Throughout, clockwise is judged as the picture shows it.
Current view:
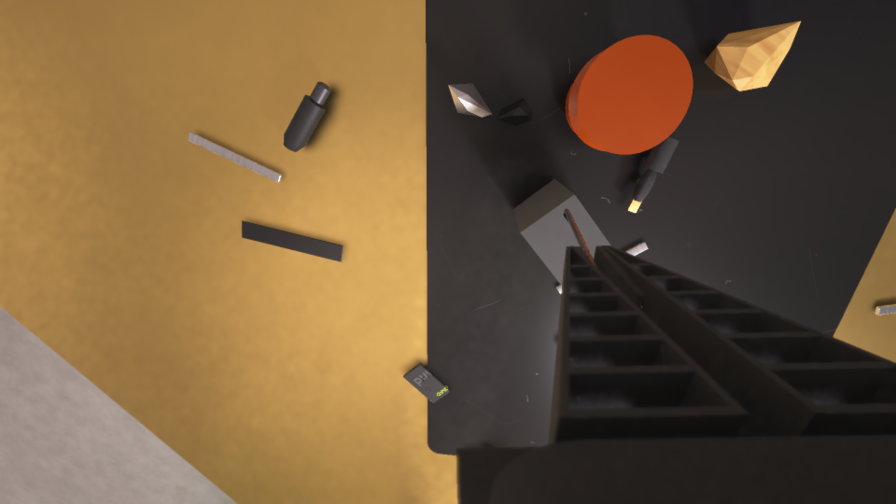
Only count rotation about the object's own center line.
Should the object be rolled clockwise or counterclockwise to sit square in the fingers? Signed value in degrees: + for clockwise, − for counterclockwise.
31
